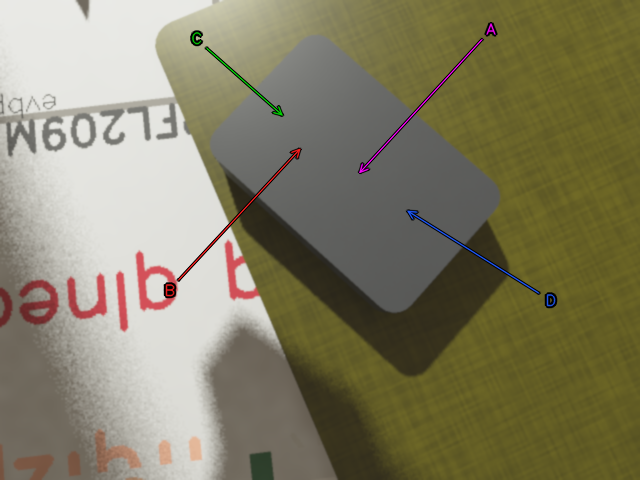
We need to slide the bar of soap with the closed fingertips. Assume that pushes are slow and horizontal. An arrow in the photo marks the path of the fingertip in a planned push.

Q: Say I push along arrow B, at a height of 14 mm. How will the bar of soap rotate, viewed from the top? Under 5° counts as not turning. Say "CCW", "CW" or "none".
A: CW
